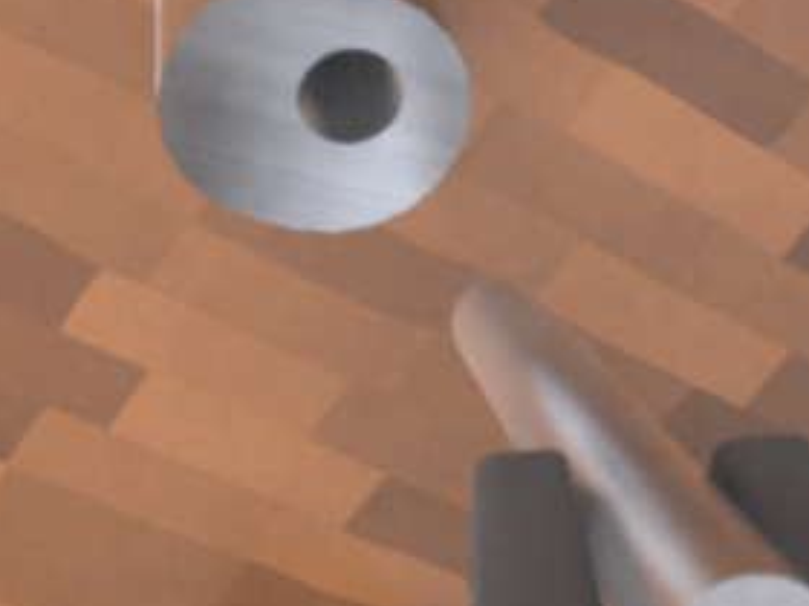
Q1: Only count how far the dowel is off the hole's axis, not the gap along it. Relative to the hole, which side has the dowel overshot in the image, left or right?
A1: Right
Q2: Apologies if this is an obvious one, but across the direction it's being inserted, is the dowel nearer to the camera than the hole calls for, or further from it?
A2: further
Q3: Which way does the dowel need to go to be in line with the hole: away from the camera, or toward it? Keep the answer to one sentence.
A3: It needs to go toward the camera.
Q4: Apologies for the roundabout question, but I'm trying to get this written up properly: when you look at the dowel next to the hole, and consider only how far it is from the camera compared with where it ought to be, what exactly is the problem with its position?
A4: It's too far from the camera
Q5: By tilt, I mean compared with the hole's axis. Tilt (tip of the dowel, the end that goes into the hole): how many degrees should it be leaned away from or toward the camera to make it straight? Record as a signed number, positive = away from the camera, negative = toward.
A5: -23°
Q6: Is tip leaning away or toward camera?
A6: away
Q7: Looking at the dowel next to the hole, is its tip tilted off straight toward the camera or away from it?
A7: Its tip is tilted off away from the camera.
